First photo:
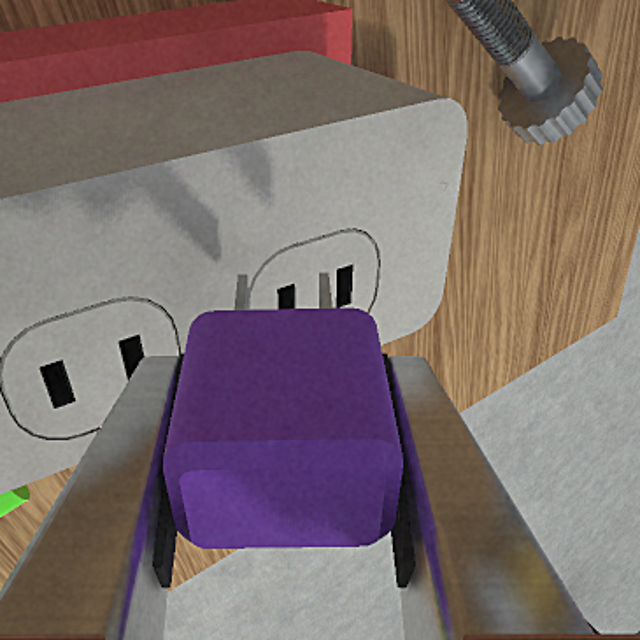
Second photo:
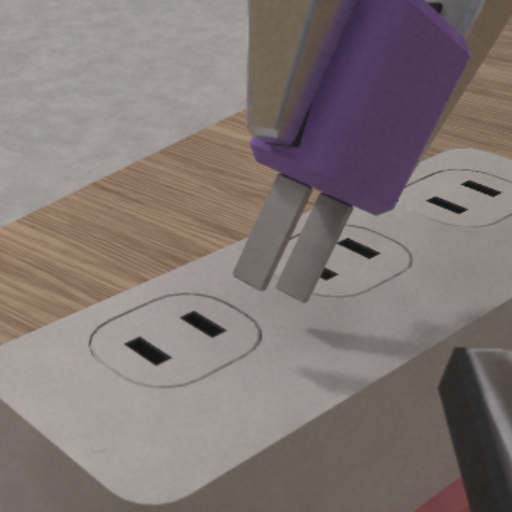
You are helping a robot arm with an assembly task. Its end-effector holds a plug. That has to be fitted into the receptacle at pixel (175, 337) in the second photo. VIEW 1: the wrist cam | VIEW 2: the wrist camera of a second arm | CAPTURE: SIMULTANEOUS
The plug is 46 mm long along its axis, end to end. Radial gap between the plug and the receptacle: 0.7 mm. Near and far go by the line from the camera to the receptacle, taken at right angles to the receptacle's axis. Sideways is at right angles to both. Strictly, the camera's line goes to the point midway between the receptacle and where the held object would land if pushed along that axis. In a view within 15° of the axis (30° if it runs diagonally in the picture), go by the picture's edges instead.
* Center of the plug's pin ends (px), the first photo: (283, 290)
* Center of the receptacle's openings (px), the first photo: (316, 296)
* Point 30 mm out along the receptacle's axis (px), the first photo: (420, 380)
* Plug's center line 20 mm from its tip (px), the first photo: (283, 364)
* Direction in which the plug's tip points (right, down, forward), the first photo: [0.00, -0.66, 0.75]
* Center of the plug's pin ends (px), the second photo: (269, 290)
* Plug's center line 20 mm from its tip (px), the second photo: (325, 173)
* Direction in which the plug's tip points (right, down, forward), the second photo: [-0.39, 0.87, 0.31]
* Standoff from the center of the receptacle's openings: 9 mm
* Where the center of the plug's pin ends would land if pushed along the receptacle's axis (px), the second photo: (264, 335)
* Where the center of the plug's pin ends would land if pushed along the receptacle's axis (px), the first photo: (257, 267)
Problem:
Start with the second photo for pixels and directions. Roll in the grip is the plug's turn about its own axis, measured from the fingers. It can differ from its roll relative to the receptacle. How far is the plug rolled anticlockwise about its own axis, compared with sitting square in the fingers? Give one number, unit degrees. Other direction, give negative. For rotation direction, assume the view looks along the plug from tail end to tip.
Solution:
1
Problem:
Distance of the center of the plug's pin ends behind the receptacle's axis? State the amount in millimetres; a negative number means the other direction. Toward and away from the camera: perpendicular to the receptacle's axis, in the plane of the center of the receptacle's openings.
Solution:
2
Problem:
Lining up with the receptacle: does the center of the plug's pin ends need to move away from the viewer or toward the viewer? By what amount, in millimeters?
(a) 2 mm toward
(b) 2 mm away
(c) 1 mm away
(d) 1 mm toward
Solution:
a
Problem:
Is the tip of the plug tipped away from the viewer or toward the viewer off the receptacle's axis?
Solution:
Toward
